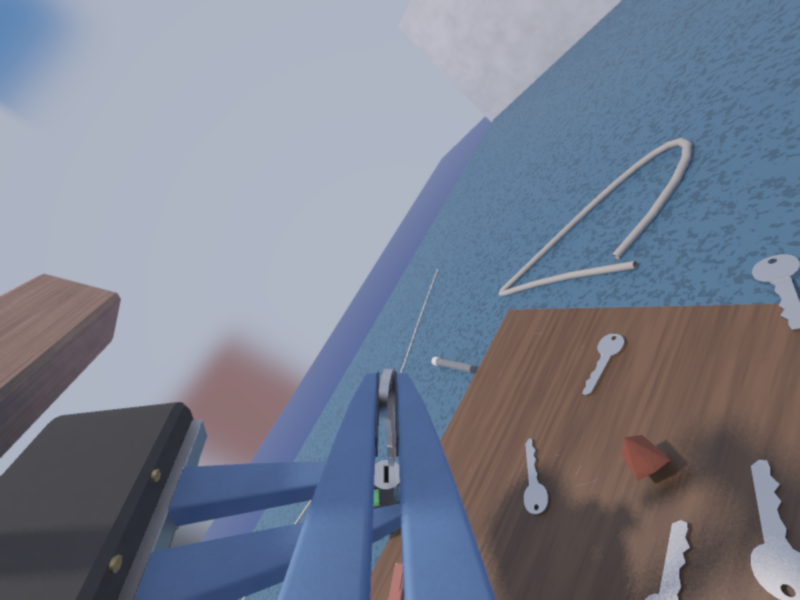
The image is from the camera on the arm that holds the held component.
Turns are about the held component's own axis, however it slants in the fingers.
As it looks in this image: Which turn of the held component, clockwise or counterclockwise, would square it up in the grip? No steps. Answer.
counterclockwise

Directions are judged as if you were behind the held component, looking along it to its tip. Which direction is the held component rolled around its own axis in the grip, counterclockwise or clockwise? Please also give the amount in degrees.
clockwise, 11°

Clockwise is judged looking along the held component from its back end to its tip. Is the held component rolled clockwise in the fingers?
yes
